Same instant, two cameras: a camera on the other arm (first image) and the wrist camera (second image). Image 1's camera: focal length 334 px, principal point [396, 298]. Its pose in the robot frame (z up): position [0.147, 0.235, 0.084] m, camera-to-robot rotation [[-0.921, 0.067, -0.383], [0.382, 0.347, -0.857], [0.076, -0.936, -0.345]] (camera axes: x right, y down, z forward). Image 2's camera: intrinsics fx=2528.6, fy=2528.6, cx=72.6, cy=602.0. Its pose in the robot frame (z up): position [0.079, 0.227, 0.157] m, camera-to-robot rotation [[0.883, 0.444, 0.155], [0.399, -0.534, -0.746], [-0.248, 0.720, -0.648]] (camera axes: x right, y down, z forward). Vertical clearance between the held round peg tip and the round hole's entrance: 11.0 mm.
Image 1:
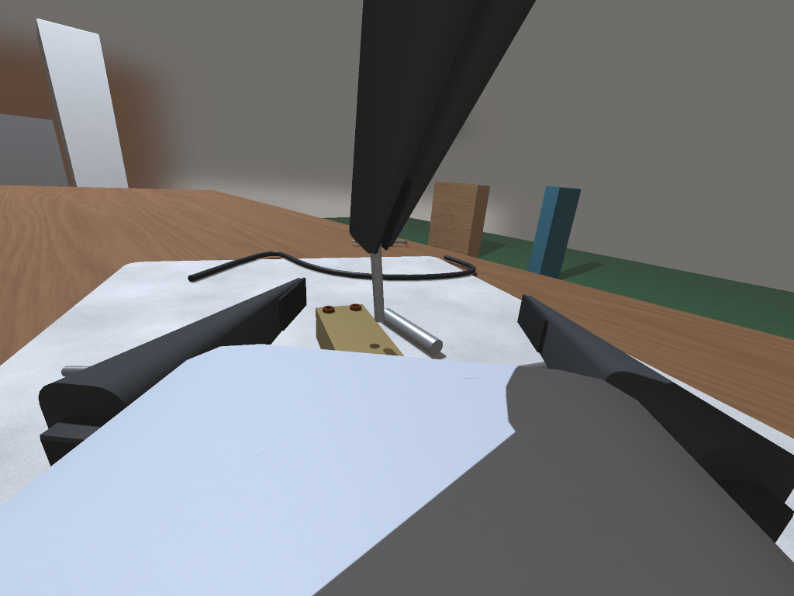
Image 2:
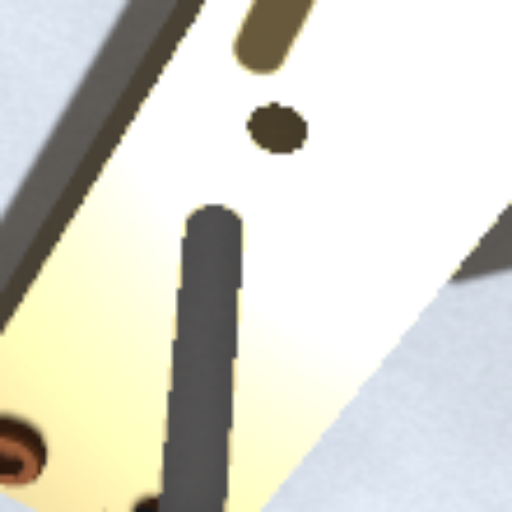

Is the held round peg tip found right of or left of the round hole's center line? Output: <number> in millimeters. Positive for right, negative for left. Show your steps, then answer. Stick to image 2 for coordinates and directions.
Tip at [214, 223], round hole at [277, 129]
Gap along the axis ≈ 11.0 mm
Pushed straight in, it lands at [248, 125]
Its miss has a component of 29.1 px left
Scale that way ≈ 14.42 px/mm
Offset = 29.1 / 14.42 = 2.0 mm
Final answer: -2.0
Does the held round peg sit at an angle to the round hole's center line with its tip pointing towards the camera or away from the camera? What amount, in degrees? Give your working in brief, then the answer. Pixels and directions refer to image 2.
If it were straight, the held round peg would be seen about 41° from end-on
It's seen about 39° from end-on
Its rear end leans 41 - 39 = 2° towards the camera, so its tip points away from the camera
Final answer: 2 degrees away
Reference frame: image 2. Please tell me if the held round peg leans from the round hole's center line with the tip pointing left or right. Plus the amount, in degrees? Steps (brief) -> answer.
Tip at [214, 223]
20 mm back along its center line: [198, 428]
If it were straight, that would be at [145, 426]
The difference has a component of 50.8 px right
At about 16.29 px/mm, that's 50.8 / 16.29 = 3.1 mm
Its rear end leans asin(3.1 / 20) = 9° that way, so its tip points left
Final answer: 9 degrees left
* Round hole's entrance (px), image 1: [374, 346]
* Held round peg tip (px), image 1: [379, 320]
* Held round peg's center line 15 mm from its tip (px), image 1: [377, 287]
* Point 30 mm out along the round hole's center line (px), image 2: [182, 420]
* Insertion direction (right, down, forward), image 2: [0.25, -0.72, 0.65]
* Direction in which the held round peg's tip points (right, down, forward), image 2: [0.09, -0.73, 0.68]
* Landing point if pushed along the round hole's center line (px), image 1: [378, 344]
